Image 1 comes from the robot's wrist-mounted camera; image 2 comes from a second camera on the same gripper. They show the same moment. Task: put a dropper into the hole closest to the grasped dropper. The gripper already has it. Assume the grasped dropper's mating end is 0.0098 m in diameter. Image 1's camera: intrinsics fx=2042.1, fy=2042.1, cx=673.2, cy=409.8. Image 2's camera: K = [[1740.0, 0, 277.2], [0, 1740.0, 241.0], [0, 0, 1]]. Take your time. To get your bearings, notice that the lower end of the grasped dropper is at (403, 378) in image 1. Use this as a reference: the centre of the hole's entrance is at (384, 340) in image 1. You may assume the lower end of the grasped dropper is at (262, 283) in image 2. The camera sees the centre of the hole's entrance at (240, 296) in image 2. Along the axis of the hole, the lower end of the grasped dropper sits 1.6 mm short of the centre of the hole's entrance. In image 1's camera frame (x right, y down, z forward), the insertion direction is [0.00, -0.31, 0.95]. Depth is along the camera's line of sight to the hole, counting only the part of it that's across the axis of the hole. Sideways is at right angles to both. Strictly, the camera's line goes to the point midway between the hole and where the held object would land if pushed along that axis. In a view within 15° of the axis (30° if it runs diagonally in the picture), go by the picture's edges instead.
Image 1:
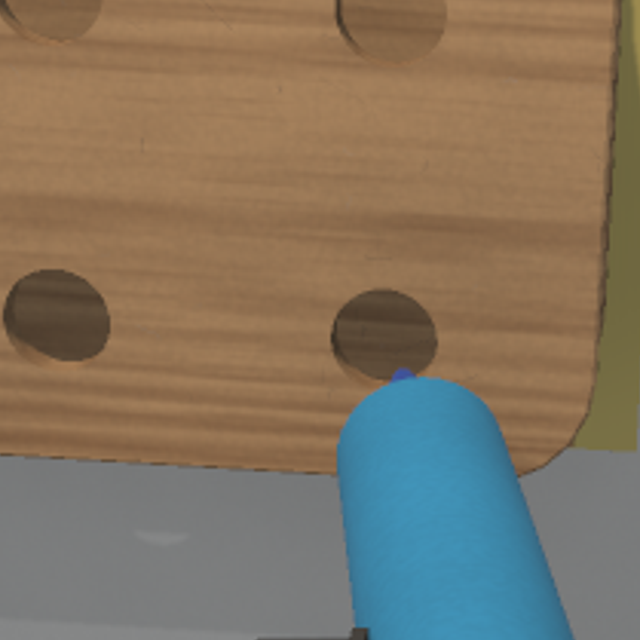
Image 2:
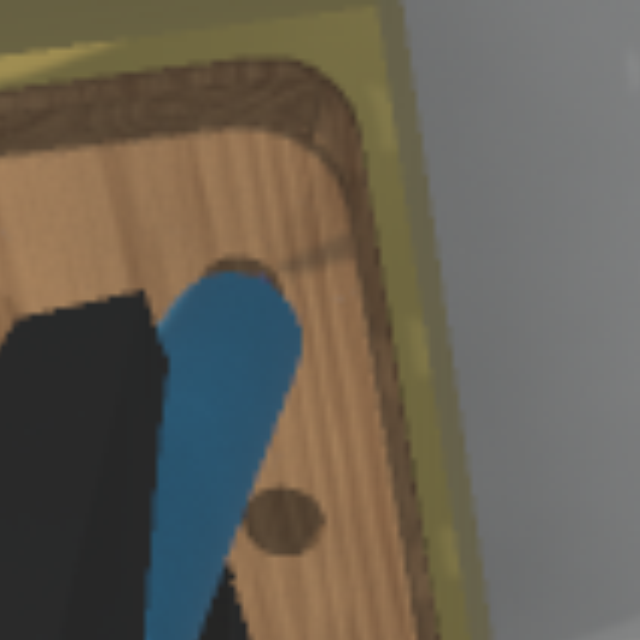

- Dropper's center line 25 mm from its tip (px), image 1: (423, 465)
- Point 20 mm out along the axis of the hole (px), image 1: (353, 403)
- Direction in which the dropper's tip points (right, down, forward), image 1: [-0.19, -0.31, 0.93]
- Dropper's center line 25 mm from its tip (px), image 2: (229, 346)
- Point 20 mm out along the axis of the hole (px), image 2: (219, 379)
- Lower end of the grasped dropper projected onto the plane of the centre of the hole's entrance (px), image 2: (263, 277)
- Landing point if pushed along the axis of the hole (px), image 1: (405, 373)
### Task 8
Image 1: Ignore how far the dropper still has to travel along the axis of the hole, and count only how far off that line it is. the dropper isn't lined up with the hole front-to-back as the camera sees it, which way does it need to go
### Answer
forward, toward the camera
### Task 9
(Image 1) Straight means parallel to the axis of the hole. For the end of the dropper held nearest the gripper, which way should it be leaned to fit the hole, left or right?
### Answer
left
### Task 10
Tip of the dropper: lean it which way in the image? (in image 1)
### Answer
Right
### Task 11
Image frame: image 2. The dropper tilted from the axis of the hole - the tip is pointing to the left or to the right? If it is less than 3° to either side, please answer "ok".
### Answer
Right
